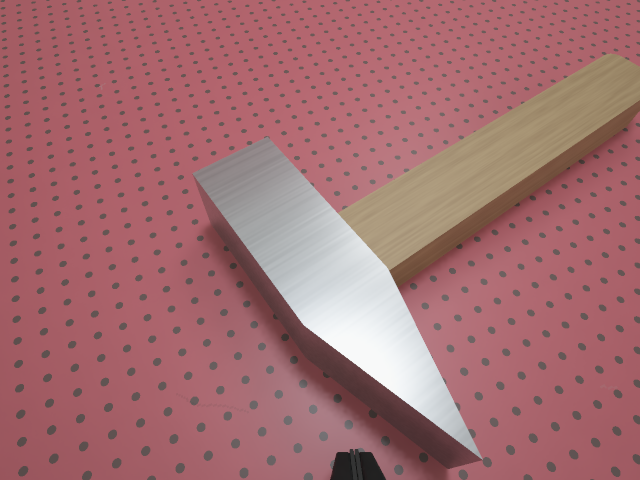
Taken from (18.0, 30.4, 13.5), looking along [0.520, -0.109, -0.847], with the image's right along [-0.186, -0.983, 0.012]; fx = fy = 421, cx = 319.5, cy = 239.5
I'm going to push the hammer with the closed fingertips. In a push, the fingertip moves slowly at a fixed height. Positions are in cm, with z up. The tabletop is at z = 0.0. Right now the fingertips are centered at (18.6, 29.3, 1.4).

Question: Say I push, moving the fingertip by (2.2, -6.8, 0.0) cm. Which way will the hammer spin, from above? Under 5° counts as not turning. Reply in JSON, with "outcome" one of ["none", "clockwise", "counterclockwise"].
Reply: {"outcome": "counterclockwise"}

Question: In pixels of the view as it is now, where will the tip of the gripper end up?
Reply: (558, 336)

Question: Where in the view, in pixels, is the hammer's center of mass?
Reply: (329, 260)

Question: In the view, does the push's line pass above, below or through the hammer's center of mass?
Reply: Below it
